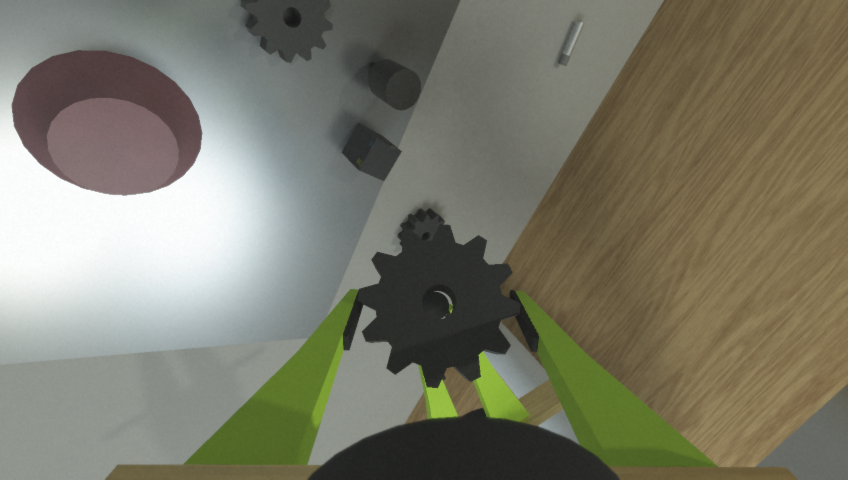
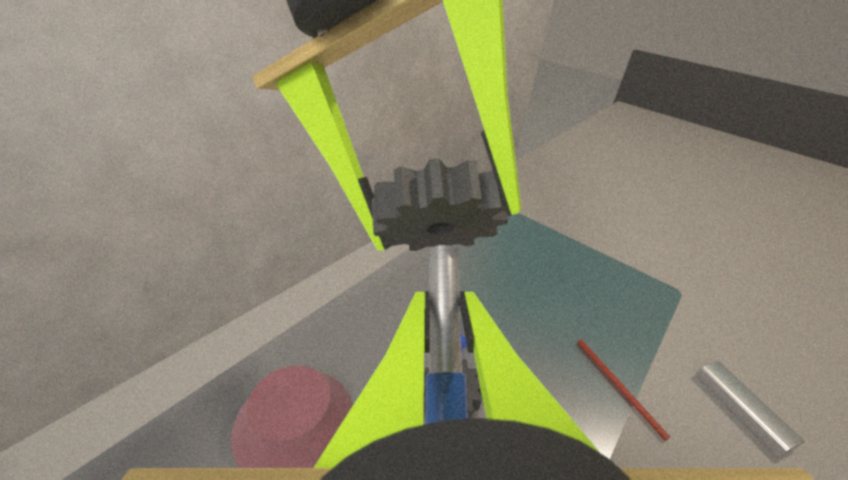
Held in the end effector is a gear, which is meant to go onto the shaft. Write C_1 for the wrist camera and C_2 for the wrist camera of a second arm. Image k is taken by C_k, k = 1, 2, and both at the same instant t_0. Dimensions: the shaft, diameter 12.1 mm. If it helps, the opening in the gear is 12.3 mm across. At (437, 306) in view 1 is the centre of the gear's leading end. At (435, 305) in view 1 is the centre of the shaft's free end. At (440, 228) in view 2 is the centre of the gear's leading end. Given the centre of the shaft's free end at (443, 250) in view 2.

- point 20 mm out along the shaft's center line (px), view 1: (439, 294)
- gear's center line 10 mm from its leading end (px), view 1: (438, 303)
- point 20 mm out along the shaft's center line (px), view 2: (442, 209)
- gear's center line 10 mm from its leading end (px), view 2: (438, 207)
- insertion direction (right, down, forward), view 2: [0.00, 0.91, -0.42]
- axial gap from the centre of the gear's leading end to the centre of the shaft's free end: 9.6 mm
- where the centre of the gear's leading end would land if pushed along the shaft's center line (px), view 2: (440, 249)
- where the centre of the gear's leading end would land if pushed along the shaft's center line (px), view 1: (435, 311)
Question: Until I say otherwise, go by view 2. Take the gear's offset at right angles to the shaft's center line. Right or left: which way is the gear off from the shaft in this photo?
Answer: It's off to the left.
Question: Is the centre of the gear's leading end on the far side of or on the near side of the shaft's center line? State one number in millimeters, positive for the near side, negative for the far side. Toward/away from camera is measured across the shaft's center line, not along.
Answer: +2.1
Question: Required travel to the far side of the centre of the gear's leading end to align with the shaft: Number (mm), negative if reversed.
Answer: +2.1
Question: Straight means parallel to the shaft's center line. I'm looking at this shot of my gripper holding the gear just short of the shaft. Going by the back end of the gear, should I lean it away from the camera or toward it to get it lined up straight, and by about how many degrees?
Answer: Away from the camera, 3°
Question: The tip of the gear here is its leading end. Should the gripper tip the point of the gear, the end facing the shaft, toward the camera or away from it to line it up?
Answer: Toward the camera
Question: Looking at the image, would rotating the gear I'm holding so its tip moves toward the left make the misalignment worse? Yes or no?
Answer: No
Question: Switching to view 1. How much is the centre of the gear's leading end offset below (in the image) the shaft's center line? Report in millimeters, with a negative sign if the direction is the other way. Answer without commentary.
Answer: +2.4
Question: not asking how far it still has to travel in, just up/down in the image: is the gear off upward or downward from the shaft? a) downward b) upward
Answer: a
